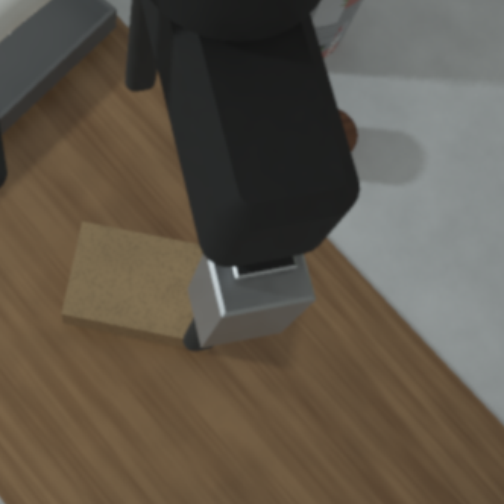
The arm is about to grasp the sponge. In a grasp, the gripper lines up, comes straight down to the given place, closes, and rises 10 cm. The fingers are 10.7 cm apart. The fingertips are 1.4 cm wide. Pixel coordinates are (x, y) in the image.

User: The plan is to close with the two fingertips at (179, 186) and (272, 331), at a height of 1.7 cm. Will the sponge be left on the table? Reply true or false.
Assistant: true
